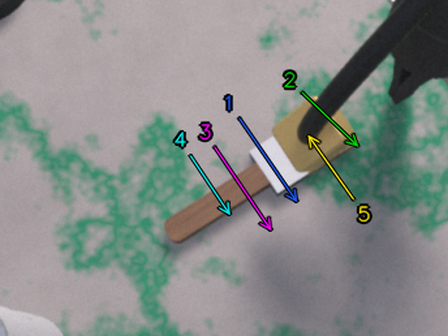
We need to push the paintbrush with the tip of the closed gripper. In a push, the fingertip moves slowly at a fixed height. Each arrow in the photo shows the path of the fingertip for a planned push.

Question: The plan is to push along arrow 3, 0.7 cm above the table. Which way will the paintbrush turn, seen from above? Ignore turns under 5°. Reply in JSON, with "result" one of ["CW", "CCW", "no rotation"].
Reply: {"result": "CCW"}
